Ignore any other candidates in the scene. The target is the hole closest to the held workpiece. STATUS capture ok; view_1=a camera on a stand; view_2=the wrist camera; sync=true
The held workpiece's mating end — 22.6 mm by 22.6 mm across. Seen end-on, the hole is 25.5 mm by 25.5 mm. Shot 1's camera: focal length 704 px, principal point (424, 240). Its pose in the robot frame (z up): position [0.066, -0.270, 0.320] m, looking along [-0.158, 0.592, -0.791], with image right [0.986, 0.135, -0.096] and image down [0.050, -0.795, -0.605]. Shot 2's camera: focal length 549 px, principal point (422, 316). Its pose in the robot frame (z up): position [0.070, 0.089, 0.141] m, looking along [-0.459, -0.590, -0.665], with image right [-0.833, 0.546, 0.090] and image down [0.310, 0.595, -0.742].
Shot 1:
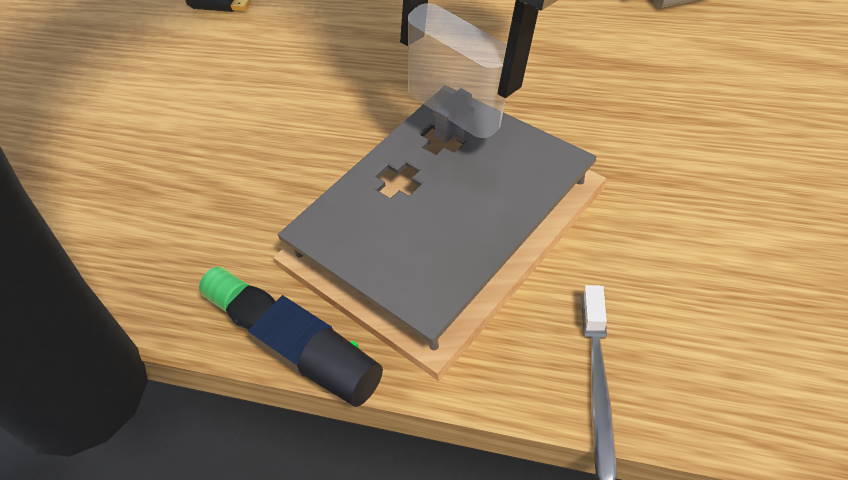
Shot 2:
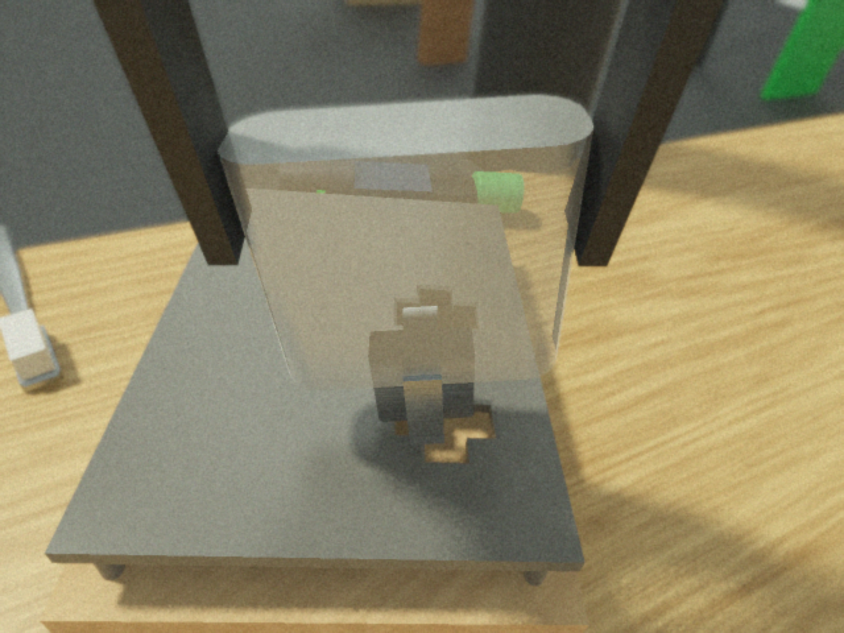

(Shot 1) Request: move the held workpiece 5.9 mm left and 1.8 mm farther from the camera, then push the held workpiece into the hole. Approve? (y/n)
No. Tilt the held workpiece's back end 6 degrees left and 6 degrees farther from the camera, pivoting on its tip. Then make that move, and slide it straight in.

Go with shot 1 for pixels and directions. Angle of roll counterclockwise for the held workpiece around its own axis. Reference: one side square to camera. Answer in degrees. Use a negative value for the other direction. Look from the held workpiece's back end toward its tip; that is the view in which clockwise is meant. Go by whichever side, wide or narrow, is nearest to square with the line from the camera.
-35
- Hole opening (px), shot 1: (442, 137)
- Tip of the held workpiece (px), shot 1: (452, 129)
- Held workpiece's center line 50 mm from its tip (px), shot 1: (456, 65)
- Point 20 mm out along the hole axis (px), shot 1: (439, 111)
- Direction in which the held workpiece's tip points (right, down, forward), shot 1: [-0.02, 0.53, 0.85]
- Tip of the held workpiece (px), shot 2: (426, 407)
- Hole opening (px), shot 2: (445, 416)
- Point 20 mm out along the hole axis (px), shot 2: (455, 363)
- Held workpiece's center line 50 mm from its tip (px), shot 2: (412, 235)
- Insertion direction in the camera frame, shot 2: [-0.09, 0.74, 0.66]
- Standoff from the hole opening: 6.8 mm
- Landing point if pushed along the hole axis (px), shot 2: (423, 424)
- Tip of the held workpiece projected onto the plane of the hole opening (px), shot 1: (452, 138)
